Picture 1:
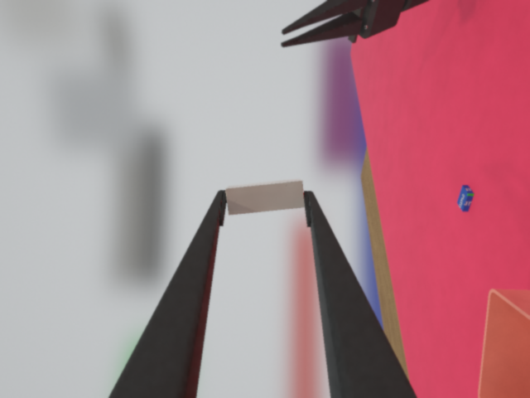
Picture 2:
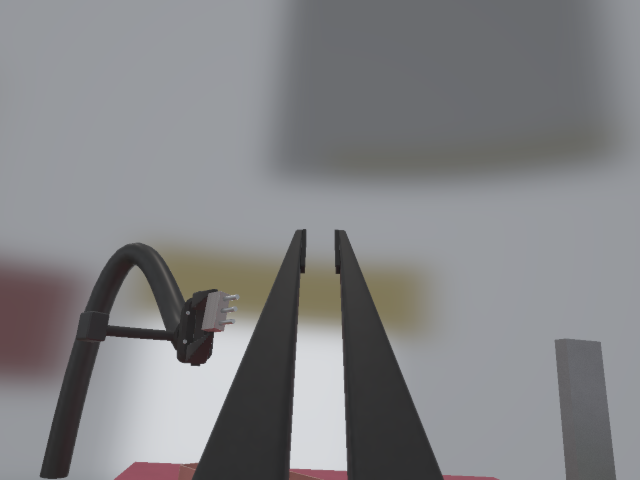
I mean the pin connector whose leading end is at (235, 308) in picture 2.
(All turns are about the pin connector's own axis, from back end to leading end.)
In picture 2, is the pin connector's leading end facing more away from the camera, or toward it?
Toward
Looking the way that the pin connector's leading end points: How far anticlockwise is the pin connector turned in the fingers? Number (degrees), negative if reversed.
7
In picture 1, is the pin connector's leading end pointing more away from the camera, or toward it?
Away
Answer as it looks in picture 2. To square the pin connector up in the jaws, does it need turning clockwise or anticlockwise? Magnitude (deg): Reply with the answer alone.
Anticlockwise, 7°
